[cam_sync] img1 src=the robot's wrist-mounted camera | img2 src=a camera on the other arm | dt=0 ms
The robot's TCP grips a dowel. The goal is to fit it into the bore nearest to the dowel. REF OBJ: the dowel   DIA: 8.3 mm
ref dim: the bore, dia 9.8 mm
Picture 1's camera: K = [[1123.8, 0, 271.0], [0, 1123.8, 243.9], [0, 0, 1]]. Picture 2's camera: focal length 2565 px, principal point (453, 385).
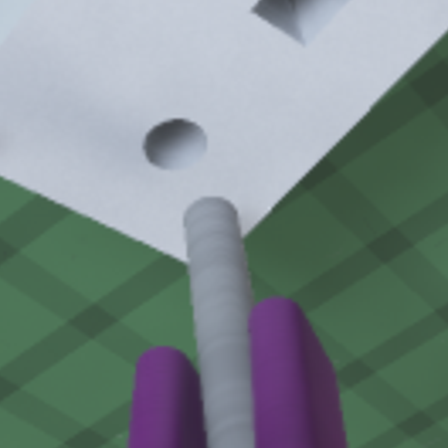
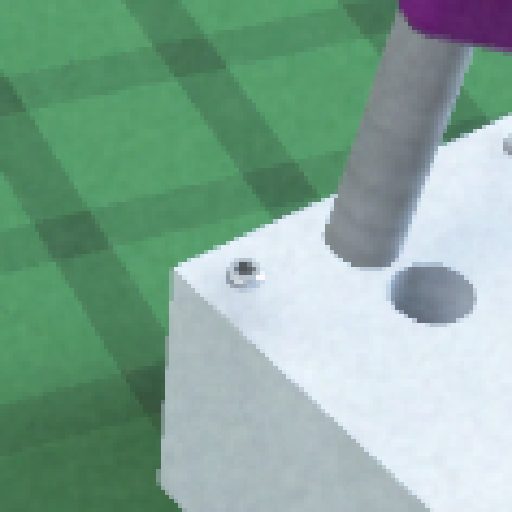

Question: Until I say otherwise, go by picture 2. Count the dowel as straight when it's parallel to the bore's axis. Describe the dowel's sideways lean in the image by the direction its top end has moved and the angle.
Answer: Right, 9°
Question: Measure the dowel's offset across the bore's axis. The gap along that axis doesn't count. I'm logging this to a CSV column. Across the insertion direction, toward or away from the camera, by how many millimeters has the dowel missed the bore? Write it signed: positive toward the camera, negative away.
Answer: 3.4
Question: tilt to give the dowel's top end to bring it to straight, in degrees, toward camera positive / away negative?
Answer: +2°
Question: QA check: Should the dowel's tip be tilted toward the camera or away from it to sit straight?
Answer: The tip should be tilted 2° away from the camera.
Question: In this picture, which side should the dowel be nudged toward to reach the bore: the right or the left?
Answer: It should be nudged toward the right.
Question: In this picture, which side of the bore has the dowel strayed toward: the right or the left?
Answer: It has strayed toward the left.
